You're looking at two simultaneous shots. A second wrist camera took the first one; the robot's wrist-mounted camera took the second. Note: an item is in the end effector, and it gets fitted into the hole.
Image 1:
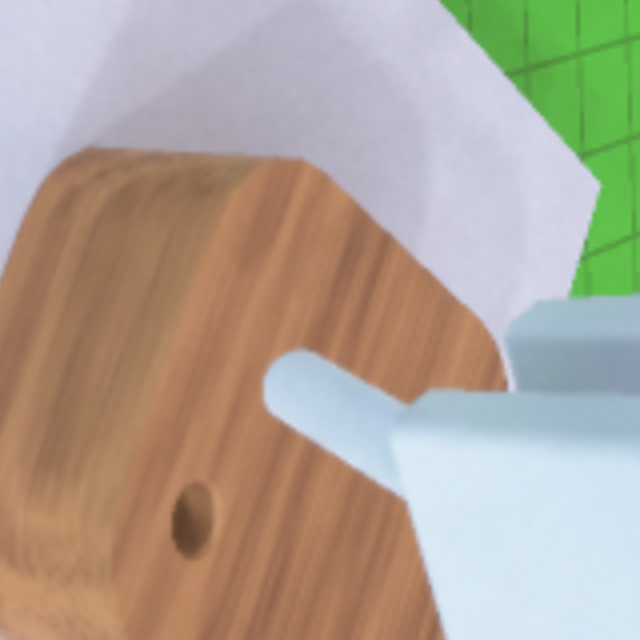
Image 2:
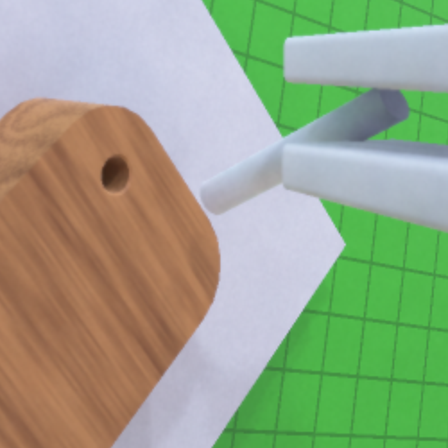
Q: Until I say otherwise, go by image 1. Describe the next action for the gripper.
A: Tilt the item's tail end 14° up in the image and 25° away from the camera, pivoting on its leading end. Shift the item 9 mm down in the image and 3 mm away from the camera. Then guide it straight in.
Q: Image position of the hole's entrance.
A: [197, 519]
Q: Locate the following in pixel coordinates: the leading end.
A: [296, 385]
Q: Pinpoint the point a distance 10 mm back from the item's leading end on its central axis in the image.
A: [382, 437]
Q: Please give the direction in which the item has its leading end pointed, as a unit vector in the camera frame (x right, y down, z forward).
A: [-0.27, -0.20, 0.94]
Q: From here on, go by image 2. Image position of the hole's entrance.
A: [116, 175]
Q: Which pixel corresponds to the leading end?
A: [213, 197]
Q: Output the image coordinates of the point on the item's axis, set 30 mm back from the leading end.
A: [393, 101]
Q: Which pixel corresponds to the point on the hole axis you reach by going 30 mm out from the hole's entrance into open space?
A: [297, 212]
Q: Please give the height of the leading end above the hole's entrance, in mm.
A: 8 mm
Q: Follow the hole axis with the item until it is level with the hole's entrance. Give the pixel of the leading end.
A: [171, 189]
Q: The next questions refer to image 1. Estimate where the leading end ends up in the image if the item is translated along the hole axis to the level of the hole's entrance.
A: [189, 369]
